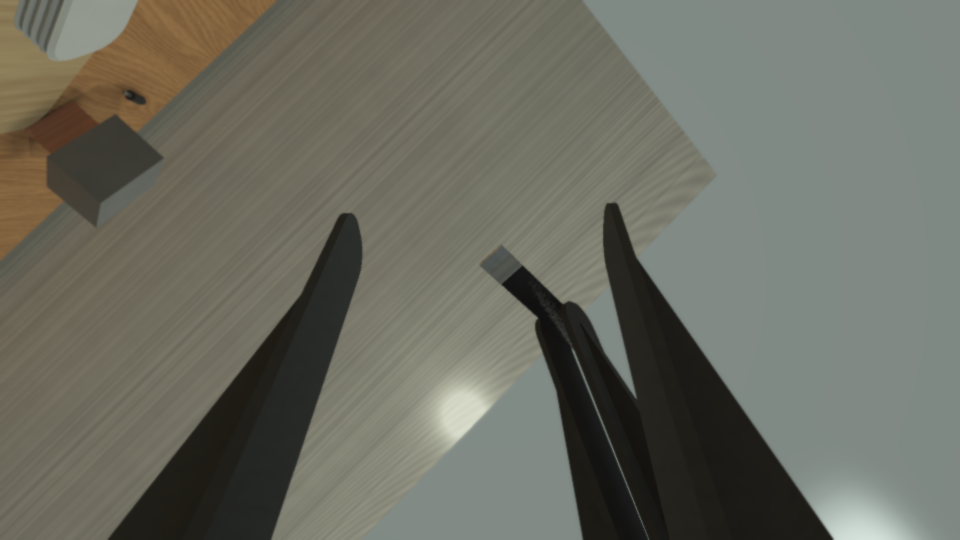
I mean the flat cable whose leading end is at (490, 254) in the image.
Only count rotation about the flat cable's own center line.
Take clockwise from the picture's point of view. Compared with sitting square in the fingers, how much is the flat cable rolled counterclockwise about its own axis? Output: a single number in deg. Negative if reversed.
18
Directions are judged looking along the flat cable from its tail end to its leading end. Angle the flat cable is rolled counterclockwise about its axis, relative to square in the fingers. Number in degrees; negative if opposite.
-18
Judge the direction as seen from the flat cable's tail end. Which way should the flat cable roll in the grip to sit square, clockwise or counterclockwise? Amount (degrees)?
counterclockwise, 18 deg
